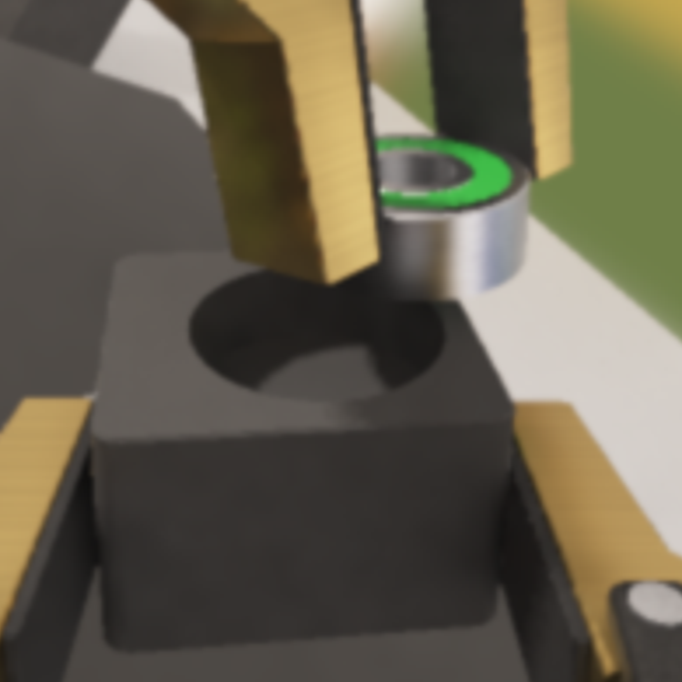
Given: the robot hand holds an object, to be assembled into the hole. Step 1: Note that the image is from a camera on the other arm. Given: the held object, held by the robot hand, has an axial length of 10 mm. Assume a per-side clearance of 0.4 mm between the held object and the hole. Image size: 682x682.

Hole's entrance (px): (316, 324)
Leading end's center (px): (410, 245)
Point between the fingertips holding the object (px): (416, 206)
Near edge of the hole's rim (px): (306, 401)
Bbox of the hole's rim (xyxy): [189, 264, 444, 401]
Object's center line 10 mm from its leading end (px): (411, 172)
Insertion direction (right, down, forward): [-0.01, 0.96, 0.30]
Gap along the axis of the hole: 3.7 mm
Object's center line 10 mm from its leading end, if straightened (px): (414, 173)
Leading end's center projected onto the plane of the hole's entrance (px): (408, 272)
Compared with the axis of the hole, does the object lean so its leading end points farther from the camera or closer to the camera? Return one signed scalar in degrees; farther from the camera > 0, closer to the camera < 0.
-1
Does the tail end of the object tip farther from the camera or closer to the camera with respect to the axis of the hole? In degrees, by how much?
Farther, 1 deg
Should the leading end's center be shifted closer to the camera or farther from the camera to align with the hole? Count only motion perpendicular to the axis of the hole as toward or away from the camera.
Closer
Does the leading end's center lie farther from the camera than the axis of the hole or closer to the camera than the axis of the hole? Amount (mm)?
Farther, 14.0 mm
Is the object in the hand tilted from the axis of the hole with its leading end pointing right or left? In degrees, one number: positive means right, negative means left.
2
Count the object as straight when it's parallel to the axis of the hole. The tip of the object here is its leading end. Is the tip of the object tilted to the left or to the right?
The tip is tilted to the right.
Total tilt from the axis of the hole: 2 deg
